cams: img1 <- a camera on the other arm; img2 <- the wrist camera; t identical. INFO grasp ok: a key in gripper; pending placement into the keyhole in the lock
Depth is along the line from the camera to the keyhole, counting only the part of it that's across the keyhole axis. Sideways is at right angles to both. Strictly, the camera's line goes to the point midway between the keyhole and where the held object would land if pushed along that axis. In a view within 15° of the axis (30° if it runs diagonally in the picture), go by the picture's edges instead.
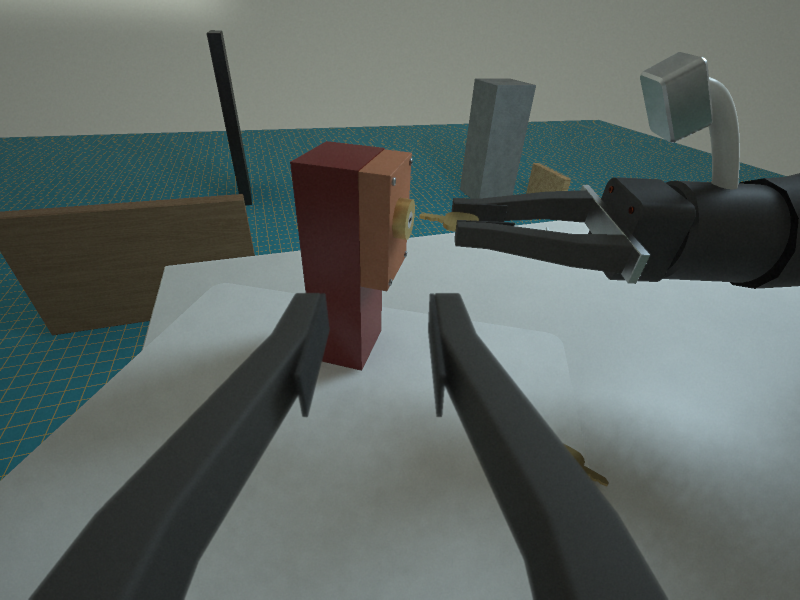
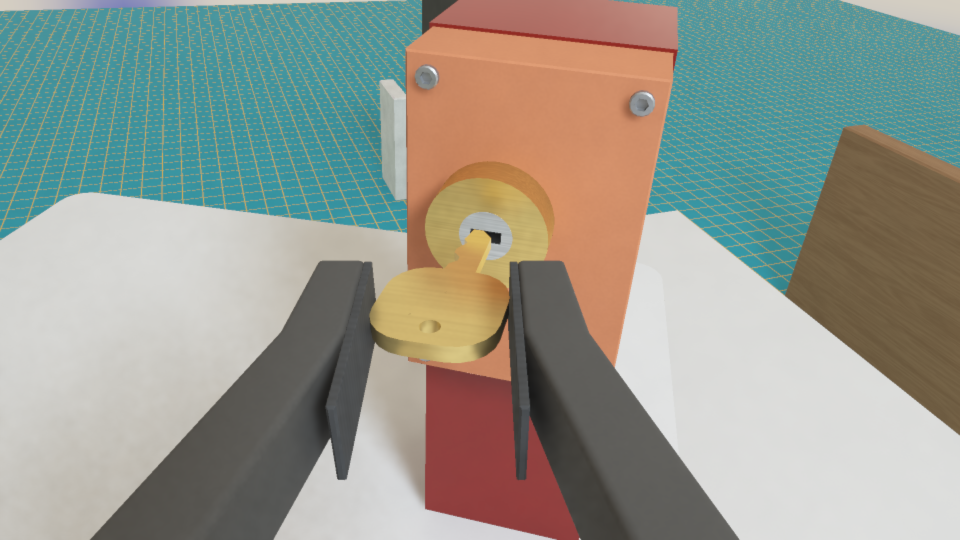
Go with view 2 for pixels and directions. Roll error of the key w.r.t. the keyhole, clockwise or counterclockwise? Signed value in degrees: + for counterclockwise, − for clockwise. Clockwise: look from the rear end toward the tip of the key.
3
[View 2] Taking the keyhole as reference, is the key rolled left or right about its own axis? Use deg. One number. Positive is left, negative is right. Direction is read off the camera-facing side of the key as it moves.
3
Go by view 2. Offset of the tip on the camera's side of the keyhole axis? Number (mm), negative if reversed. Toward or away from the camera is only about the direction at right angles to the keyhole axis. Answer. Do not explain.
3.9
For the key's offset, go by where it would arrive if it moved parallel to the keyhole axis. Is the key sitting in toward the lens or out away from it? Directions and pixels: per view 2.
in
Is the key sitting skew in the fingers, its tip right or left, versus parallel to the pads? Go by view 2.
Right
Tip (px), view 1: [419, 216]
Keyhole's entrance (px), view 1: [410, 219]
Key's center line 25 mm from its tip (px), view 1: [453, 221]
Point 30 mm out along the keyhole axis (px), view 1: [449, 225]
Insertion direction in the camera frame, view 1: [-0.96, -0.18, 0.19]
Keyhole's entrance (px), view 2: [485, 236]
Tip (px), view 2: [478, 235]
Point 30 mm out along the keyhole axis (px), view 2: [452, 306]
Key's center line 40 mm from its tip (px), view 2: [427, 341]
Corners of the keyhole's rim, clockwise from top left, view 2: [470, 228], [501, 233], [500, 244], [469, 239]
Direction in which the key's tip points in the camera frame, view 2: [0.23, -0.52, 0.82]
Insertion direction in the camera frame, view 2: [0.23, -0.52, 0.82]
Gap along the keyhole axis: 7.1 mm
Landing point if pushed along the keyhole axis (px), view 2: [485, 220]
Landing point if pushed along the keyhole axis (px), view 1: [410, 214]
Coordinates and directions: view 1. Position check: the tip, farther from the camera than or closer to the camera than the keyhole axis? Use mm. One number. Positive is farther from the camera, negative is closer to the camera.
-1.9
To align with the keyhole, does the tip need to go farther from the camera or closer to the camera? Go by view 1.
Farther
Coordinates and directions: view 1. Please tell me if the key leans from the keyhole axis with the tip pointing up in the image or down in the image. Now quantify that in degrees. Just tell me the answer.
0°
